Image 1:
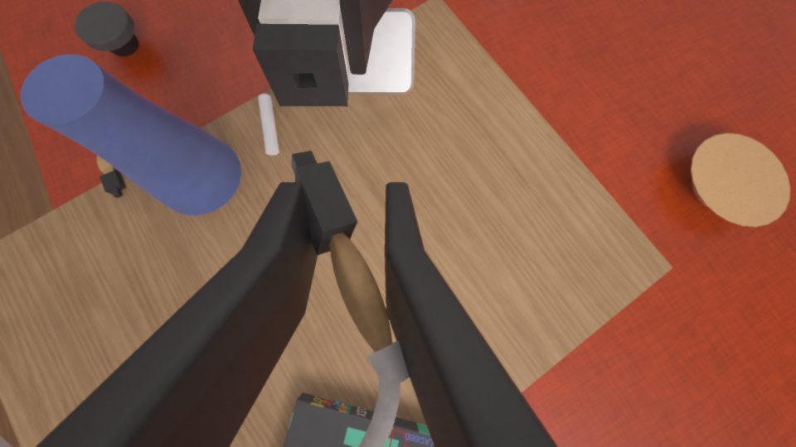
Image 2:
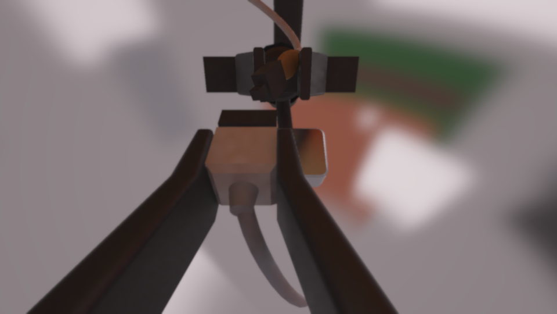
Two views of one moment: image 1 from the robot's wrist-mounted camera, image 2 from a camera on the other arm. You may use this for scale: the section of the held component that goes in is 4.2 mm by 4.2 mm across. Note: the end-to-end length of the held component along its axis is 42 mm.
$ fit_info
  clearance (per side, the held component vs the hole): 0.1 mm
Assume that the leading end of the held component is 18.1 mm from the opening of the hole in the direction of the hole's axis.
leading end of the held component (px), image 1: (301, 158)
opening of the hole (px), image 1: (305, 81)
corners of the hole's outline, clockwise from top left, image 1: (292, 73), (312, 73), (317, 88), (297, 88)
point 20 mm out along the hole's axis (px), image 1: (296, 159)
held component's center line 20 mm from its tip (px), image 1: (336, 239)
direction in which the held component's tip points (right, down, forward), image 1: [-0.43, -0.85, 0.29]
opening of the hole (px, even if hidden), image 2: (251, 131)
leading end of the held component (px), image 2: (255, 95)
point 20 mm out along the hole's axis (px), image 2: (255, 99)
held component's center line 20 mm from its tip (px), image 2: (277, 74)
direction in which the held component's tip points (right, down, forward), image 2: [-0.43, 0.64, -0.64]
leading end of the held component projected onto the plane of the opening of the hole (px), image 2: (251, 125)
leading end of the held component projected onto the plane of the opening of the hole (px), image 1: (308, 89)

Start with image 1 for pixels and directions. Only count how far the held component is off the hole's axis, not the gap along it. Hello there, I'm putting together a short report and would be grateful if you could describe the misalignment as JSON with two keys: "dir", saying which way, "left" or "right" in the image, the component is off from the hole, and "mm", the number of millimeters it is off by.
{"dir": "right", "mm": 0.9}

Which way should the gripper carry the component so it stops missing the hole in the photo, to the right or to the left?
It should carry it to the left.

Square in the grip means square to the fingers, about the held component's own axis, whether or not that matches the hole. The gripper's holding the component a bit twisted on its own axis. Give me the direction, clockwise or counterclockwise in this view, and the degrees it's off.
Clockwise, 18°

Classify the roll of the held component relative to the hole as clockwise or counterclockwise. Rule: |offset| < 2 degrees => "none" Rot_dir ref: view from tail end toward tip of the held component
clockwise

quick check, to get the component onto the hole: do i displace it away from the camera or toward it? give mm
toward the camera, 2.4 mm

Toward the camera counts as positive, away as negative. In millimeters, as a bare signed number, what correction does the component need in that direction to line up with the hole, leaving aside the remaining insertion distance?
2.4

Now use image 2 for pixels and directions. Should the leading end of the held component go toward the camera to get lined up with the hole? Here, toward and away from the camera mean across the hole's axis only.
no
